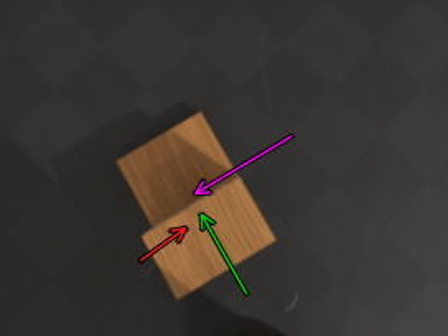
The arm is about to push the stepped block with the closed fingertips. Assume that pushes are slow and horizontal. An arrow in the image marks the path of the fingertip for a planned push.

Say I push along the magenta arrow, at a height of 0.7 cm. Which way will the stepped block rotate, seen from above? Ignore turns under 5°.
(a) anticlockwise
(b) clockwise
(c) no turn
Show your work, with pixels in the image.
The push goes from (291, 136) to (195, 193).
In the image, it goes mostly left.
The center of mass is at (203, 219).
The push's line passes above the center of mass.
Pushing left, above the center of mass, turns it counterclockwise.
Answer: a
